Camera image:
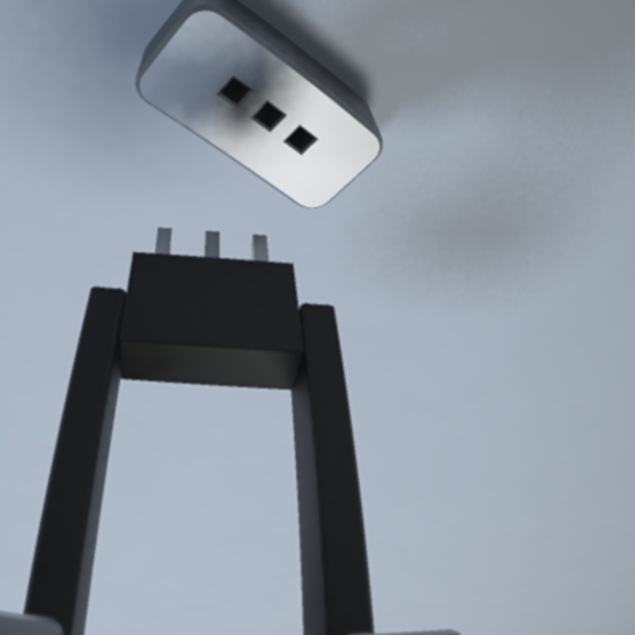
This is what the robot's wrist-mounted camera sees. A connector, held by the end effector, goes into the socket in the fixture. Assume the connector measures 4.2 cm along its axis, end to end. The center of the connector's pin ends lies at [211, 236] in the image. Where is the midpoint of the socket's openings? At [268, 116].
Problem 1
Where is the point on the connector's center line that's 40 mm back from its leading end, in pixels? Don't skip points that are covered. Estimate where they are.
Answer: [209, 357]

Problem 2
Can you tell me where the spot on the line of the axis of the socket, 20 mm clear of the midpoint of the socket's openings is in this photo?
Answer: [273, 152]

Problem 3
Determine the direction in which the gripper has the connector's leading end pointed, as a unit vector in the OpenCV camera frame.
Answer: [0.03, -0.72, 0.70]

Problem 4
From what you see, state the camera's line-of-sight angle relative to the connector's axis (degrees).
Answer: 38.9°

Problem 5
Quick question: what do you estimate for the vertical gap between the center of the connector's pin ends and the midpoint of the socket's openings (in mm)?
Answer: 32.6 mm

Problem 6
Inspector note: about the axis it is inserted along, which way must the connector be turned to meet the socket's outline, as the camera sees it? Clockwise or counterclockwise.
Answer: clockwise

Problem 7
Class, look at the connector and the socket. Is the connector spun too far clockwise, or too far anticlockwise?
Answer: anticlockwise

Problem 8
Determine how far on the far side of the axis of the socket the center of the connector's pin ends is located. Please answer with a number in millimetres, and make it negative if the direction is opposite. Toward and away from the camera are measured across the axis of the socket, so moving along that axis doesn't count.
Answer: 16.9

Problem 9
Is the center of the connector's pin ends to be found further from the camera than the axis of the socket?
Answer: yes
